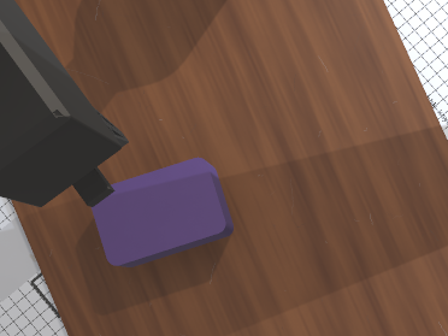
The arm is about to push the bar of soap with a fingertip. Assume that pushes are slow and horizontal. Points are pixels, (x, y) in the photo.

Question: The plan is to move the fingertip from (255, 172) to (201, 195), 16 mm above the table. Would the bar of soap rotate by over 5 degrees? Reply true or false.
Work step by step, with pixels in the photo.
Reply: In the photo, it goes mostly left.
The center of mass is at (163, 213).
The push's line passes through the center of mass.
Pushing left, through the center of mass, slides it with almost no turn.
Answer: false
